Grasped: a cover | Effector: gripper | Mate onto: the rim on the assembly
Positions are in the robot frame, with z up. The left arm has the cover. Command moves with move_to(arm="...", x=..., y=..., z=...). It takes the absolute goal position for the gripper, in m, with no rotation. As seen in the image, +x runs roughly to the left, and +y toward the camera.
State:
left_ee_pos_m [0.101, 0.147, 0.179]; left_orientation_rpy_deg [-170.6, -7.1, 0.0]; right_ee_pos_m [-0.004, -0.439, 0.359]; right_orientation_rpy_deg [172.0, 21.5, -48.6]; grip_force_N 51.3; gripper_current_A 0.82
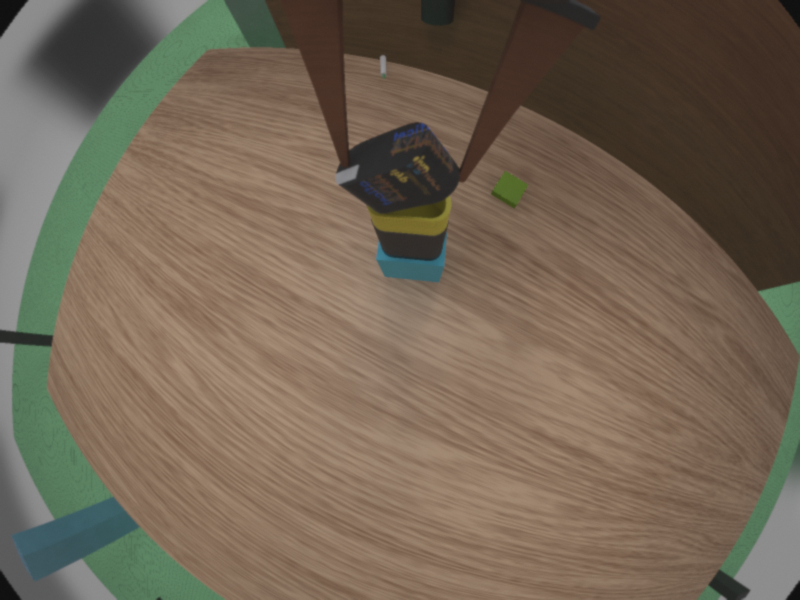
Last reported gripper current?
0.82 A
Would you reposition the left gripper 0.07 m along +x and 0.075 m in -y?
move_to(arm="left", x=0.171, y=0.072, z=0.179)
